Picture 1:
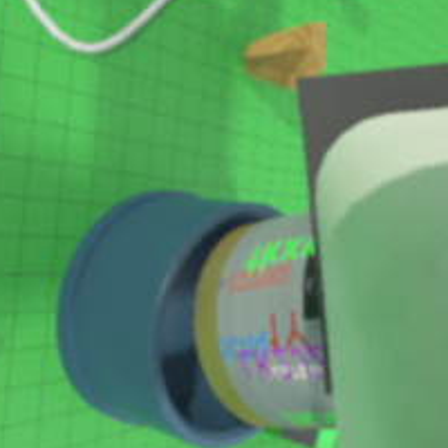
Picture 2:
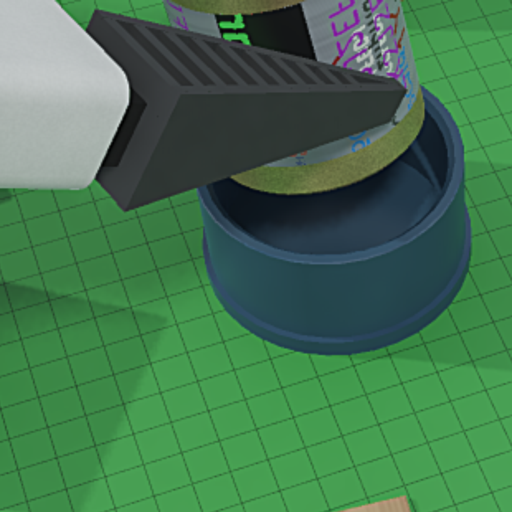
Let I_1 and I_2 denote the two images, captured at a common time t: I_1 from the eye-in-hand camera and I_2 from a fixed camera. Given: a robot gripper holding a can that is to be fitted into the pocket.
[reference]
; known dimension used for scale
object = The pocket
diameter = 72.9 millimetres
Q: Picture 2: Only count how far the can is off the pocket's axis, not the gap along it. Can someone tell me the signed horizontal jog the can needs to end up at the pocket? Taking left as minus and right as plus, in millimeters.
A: +1.7 mm

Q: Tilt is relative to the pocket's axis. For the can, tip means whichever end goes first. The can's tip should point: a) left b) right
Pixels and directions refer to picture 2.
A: a

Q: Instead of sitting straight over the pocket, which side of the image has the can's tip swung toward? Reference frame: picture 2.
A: Right

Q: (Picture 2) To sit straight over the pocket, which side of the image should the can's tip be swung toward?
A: Left

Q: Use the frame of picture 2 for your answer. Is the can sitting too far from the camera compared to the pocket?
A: Yes

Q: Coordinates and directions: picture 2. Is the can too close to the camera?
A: No.

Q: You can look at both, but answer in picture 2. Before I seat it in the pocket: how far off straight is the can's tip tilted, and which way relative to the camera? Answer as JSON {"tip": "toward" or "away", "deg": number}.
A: {"tip": "toward", "deg": 13.0}

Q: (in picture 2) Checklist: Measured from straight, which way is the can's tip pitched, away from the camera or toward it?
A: The tip is pitched 13.0° toward the camera.
